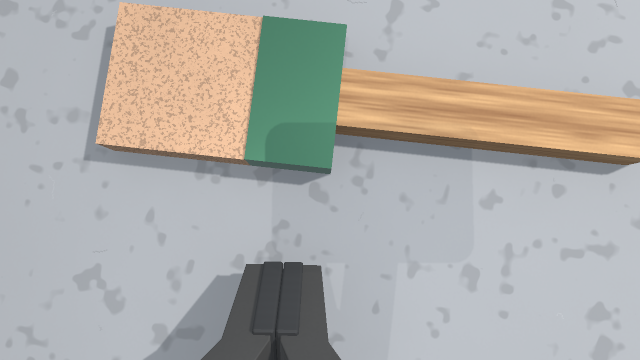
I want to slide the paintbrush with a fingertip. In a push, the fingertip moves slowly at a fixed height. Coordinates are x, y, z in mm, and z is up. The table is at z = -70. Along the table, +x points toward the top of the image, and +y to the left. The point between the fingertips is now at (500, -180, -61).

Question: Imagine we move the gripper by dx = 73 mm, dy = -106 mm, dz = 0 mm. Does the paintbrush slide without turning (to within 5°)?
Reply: No.
